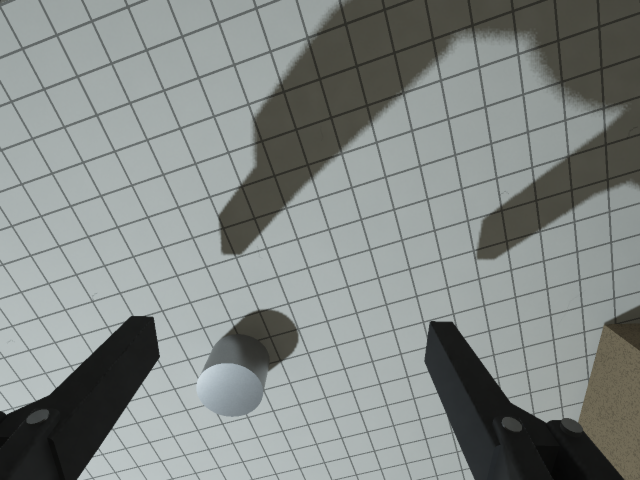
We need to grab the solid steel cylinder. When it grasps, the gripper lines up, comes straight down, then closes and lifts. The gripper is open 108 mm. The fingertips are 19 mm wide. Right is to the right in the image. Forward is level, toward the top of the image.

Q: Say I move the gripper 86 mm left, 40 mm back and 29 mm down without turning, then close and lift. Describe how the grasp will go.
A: A finger hits the solid steel cylinder on the way in.
